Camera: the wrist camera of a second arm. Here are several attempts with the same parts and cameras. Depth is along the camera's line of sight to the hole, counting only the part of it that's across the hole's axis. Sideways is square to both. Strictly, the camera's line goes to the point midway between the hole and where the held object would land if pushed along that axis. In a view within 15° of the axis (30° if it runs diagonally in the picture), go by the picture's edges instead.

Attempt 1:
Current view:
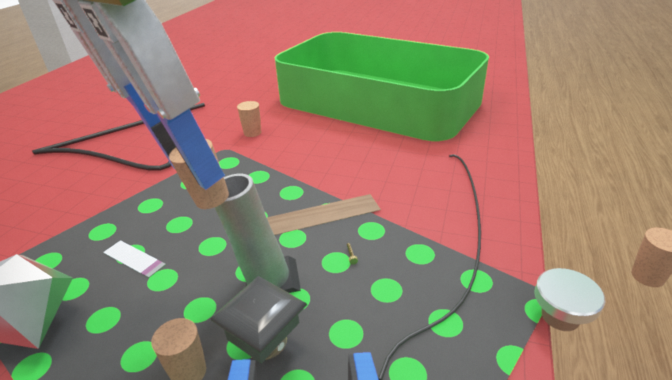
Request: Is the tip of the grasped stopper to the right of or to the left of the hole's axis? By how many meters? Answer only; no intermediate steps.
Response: 0.013 m left

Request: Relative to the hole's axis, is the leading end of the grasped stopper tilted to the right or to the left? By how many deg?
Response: 0 degrees

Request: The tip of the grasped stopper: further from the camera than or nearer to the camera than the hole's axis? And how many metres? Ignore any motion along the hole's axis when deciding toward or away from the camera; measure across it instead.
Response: 0.005 m nearer

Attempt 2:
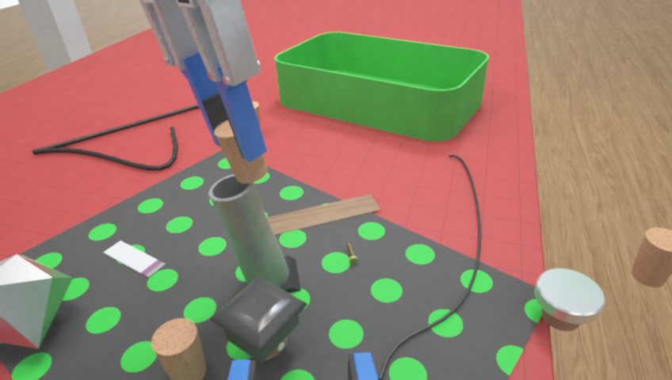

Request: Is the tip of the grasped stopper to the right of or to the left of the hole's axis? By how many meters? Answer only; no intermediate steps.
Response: 0.016 m right

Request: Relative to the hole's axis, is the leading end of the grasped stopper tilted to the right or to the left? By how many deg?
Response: 0 degrees

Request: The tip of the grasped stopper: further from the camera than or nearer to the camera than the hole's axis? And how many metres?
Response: 0.005 m further

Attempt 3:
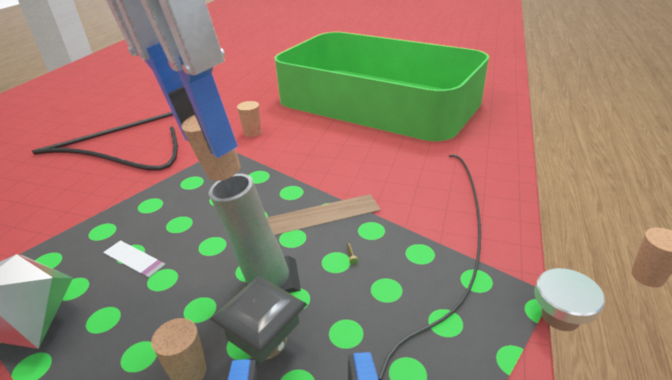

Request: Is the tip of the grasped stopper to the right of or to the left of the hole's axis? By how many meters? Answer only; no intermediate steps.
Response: 0.000 m

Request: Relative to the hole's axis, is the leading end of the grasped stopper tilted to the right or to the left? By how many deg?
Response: 0 degrees

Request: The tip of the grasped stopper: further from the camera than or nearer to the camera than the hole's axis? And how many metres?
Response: 0.000 m
